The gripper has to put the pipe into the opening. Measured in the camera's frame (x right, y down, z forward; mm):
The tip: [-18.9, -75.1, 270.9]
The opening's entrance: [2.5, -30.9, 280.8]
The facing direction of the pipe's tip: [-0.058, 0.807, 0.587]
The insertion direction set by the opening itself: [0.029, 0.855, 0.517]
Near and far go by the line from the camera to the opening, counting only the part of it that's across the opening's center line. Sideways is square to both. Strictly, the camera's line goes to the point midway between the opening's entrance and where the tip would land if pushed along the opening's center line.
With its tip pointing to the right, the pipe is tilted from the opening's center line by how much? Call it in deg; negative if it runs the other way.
-5

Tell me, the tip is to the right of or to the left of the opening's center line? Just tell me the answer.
Left

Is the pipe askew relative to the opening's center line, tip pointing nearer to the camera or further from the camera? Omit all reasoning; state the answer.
Further

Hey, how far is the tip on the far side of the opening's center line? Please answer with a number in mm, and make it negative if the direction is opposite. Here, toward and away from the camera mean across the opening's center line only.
+15.3
